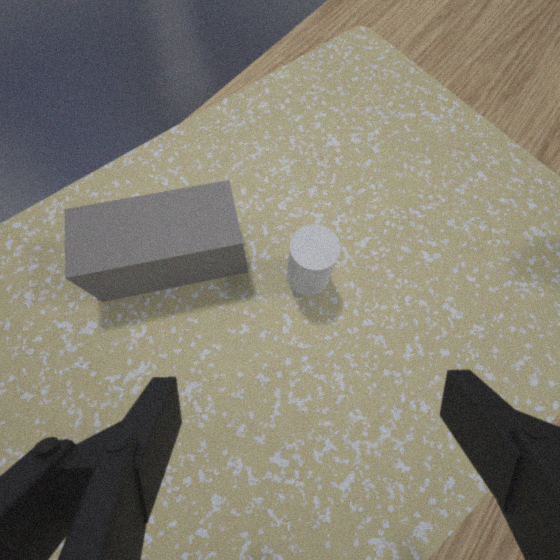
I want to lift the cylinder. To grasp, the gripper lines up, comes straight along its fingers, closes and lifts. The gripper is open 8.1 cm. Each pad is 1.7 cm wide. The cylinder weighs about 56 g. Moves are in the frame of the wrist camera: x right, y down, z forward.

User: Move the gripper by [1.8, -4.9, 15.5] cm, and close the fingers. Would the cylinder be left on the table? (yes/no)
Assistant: no

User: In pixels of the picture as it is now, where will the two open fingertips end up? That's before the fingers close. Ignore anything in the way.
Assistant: [263, 264] and [370, 262]

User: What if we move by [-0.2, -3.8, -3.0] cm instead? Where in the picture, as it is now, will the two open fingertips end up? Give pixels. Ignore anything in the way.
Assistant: [132, 271] and [497, 265]

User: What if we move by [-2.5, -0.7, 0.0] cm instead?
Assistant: [97, 377] and [362, 370]
